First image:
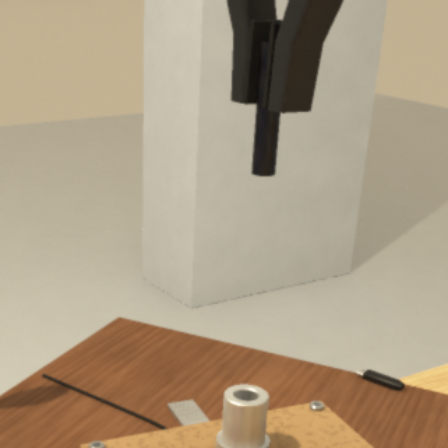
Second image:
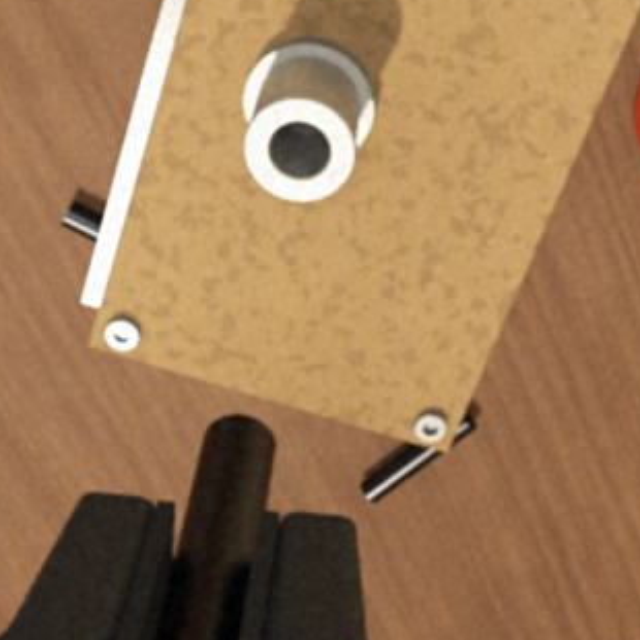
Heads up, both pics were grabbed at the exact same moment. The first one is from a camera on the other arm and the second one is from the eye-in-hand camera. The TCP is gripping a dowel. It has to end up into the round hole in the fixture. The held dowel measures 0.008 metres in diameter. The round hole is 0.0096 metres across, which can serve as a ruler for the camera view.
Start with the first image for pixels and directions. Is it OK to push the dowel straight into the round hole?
Yes. It's lined up and straight, so slide it straight in.
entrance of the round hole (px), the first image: (246, 394)
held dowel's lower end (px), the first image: (263, 173)
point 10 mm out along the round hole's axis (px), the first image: (248, 371)
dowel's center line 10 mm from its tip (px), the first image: (265, 142)
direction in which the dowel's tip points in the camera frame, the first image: [-0.02, 0.86, 0.50]
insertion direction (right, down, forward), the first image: [-0.02, 0.87, 0.50]
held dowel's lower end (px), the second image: (239, 445)
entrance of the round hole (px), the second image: (299, 151)
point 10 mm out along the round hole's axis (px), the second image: (294, 176)
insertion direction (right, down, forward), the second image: [-0.03, -0.51, 0.86]
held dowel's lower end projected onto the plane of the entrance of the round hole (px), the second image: (299, 152)
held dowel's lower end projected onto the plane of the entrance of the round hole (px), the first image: (246, 394)
